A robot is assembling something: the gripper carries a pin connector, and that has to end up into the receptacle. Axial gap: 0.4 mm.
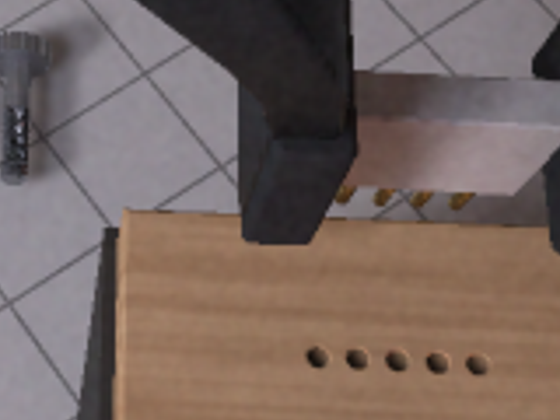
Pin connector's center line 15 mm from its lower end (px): [432, 127]
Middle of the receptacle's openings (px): [398, 360]
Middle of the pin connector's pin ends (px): [379, 200]
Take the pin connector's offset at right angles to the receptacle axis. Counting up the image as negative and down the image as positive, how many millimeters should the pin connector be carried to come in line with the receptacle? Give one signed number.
+15 mm
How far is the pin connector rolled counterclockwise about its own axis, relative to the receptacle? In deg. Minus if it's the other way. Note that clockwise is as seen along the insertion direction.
0
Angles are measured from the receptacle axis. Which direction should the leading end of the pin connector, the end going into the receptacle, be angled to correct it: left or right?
right
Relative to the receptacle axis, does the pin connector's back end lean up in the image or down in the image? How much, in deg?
1 degree up
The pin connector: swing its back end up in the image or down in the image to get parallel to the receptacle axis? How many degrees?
1 degree down
